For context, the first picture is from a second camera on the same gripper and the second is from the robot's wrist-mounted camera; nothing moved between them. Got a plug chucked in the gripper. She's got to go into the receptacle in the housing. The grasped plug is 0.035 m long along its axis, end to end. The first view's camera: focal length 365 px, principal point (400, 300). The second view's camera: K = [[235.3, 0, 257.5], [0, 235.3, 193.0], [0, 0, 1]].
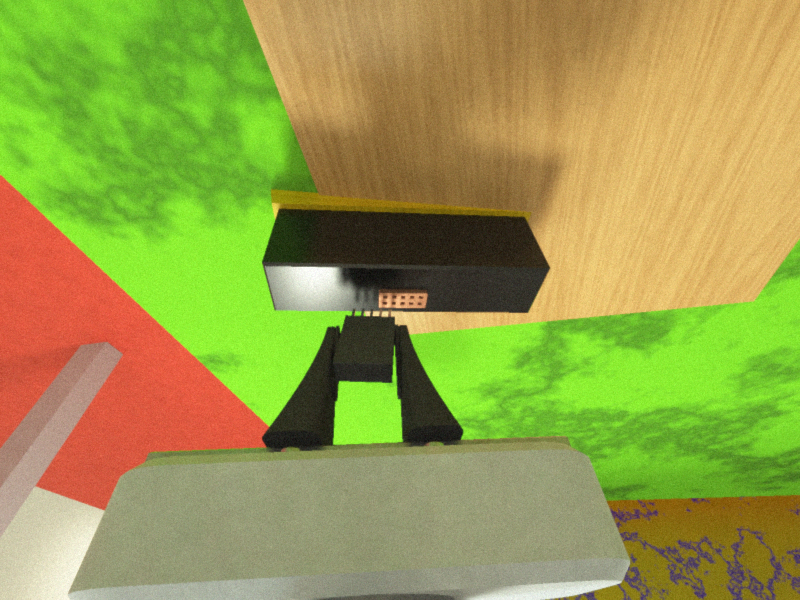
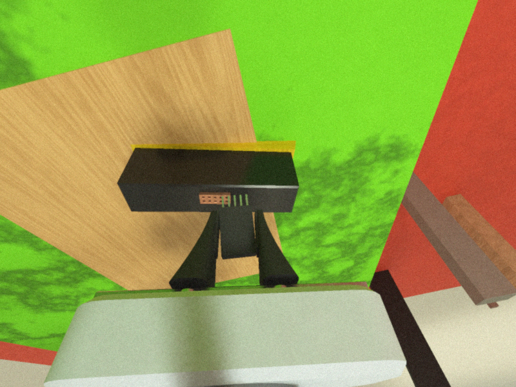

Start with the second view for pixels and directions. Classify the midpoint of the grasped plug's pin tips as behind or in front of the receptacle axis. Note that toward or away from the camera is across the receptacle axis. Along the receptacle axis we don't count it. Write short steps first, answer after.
The second view: tip at (234, 196), receptacle at (215, 199)
The first view: tip at (372, 313), receptacle at (402, 300)
Let g be the gap along the axis, d the offset away from the second view's camera, and s the offset to the right in the second view
s ≈ 11.5 mm
In the second view it looks -2.6 mm out along the axis: 0.75 g + 0.66 d - 0.03 s = -2.6
In the first view it looks 4.3 mm out along the axis: 0.73 g - 0.67 d - 0.14 s = 4.3
Solving: g = 2.4 mm, d = -6.2 mm
Answer: In front
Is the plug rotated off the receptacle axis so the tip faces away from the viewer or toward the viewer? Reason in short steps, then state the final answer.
If it were straight, the plug would be seen about 47° from end-on
It's seen about 64° from end-on
Its tail end leans 64 - 47 = 17° away from the viewer, so its tip points toward the viewer
Answer: Toward
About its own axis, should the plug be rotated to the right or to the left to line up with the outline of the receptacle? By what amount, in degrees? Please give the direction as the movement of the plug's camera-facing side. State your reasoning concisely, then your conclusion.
Across its tip, its midline runs from (221, 197) to (247, 195)
Matched to the receptacle, that would run from (221, 197) to (247, 196)
So it's rolled about 2° to the left
Answer: 2° right
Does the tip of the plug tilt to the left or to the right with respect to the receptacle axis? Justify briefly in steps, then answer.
Tip at (234, 196)
30 mm back along its center line: (238, 246)
If it were straight, that would be at (233, 240)
The difference has a component of 6.1 px to the right
At about 1.9 px/mm, that's 6.1 / 1.9 = 3.2 mm
Its tail end leans asin(3.2 / 30) = 6° that way, so its tip points to the left
Answer: Left
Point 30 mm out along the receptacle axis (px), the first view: (407, 365)
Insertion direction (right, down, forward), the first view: [-0.05, -0.73, 0.69]
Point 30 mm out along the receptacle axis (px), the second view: (211, 241)
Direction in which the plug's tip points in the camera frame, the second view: [-0.12, -0.89, 0.44]
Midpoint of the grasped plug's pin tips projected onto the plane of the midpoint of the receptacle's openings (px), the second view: (234, 193)
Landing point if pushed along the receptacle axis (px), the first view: (372, 309)
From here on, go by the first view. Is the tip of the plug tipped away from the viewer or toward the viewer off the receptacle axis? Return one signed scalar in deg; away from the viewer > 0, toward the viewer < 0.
17
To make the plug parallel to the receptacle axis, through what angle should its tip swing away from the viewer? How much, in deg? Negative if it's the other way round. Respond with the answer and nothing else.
-17
